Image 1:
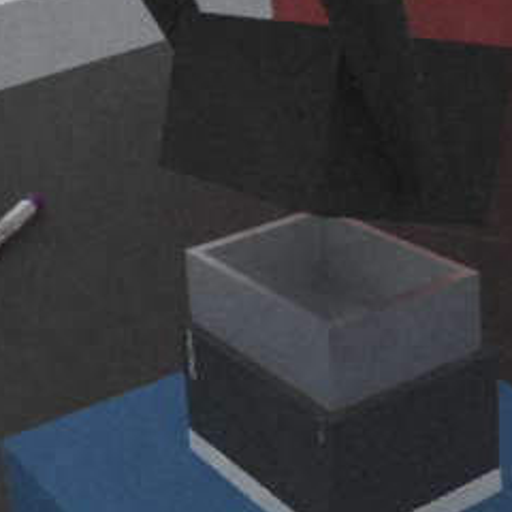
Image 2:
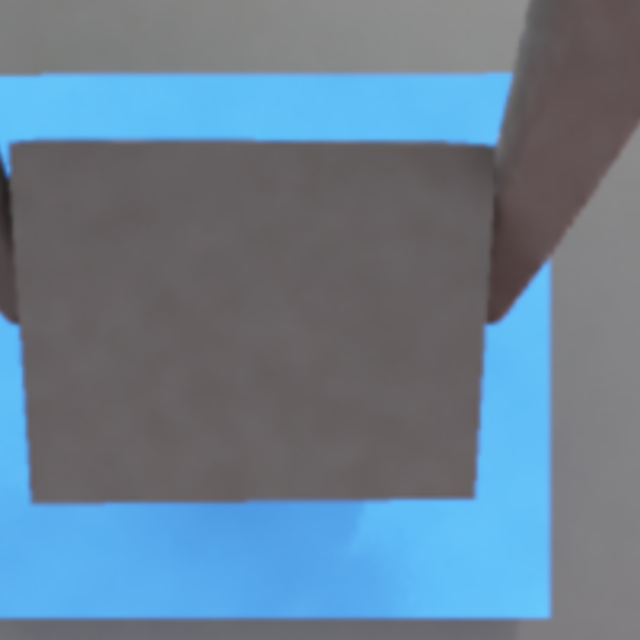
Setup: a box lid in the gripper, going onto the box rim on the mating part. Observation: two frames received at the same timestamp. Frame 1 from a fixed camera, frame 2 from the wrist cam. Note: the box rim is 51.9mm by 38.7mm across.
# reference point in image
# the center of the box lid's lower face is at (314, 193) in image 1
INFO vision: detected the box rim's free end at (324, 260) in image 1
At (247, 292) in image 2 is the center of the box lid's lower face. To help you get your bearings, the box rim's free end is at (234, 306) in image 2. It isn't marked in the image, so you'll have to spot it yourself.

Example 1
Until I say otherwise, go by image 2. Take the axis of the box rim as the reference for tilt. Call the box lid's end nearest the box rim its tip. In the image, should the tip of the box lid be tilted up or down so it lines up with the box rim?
down
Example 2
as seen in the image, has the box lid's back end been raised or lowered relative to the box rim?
it's been lowered.
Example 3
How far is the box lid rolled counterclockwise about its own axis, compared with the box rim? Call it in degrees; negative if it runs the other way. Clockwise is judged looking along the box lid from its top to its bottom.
0
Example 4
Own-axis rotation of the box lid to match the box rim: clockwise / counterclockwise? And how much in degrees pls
0°
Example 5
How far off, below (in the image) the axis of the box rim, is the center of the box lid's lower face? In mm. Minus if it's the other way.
0
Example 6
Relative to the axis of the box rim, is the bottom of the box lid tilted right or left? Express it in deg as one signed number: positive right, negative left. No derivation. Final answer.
-4
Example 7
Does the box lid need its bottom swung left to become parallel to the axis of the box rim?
no
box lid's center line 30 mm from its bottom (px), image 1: (335, 53)
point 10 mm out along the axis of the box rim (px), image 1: (322, 216)
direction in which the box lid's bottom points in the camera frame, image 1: [-0.14, 0.99, 0.06]
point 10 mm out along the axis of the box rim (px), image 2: (231, 295)
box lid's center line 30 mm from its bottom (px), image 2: (254, 325)
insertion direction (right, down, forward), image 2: [0.01, -0.01, 1.00]
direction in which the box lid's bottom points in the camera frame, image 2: [-0.06, -0.31, 0.95]
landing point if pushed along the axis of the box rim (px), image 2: (250, 307)
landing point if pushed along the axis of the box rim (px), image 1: (318, 256)
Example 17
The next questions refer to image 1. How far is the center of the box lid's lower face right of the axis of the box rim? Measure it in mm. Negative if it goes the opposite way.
-1
